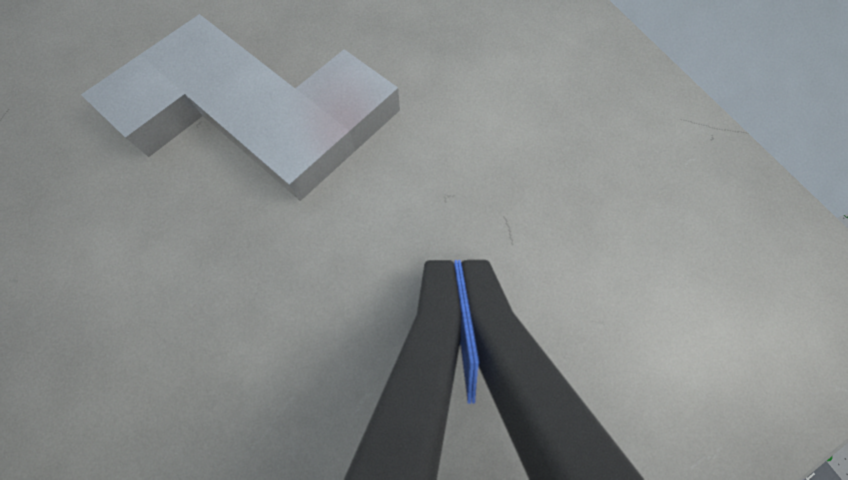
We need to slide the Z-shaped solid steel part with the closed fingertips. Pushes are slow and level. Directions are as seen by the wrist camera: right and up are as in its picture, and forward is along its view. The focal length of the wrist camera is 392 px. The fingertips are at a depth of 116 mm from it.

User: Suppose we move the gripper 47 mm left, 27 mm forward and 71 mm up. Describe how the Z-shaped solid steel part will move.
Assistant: It slides, and turns counterclockwise by about 25° (seen from above).

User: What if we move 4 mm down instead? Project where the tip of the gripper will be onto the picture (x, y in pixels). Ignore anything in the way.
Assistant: (456, 290)
